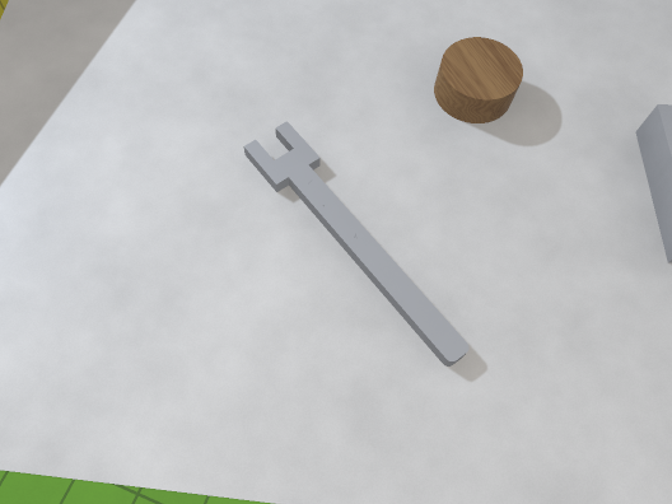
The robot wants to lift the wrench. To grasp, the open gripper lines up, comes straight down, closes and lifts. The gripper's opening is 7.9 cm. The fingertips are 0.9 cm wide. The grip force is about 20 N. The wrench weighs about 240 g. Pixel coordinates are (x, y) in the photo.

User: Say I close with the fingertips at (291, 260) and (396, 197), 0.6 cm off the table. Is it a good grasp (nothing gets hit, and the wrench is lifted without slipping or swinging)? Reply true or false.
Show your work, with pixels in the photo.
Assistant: Way in: clear.
The fingers overlap it by 0.3 cm from their tips.
Width at the pads: 1.5 cm
Once gripped, the pads press on it head-on.
Weight: about 240 g
Center of mass: (346, 229), 0.1 cm horizontally from the middle of where it's gripped
The pads can hold that.
Answer: true
